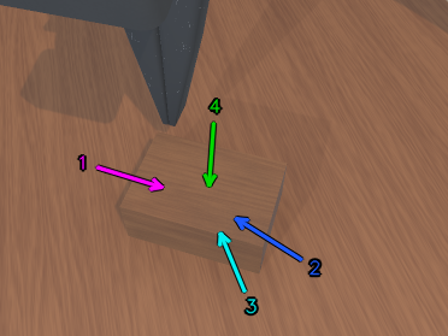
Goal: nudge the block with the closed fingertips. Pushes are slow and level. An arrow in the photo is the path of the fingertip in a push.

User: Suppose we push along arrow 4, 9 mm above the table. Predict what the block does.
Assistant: It slides along with almost no turn.
